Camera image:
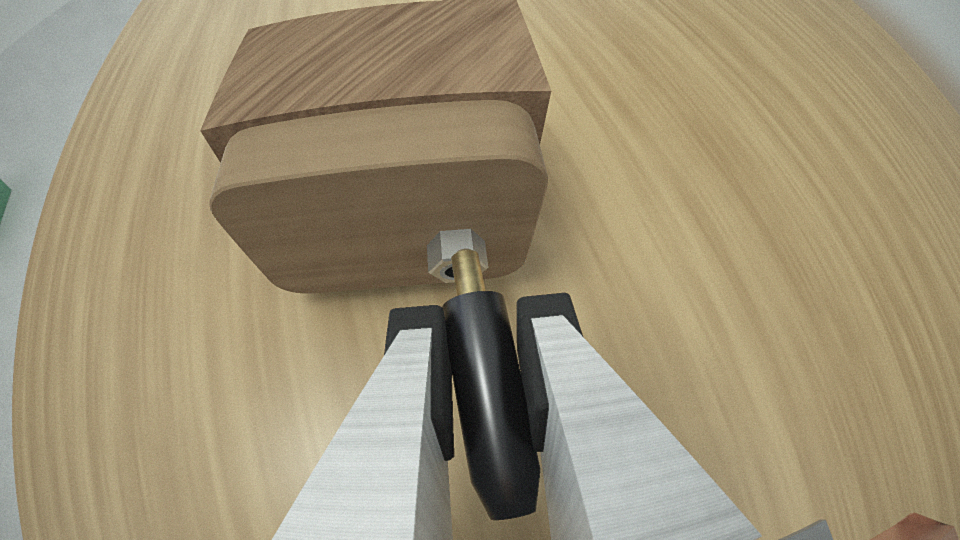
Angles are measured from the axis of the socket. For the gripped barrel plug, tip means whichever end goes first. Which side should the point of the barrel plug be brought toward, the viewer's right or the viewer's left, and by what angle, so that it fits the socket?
The viewer's right, 4°
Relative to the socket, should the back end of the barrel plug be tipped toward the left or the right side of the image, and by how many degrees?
Toward the left side, 4 degrees
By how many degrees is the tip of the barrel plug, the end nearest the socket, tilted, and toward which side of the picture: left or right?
4° to the left
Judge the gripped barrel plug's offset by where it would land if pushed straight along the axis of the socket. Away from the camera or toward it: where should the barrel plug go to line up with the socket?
Away from it
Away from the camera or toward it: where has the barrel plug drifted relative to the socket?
Toward it
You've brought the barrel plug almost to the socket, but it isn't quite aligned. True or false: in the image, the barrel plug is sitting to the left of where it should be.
False
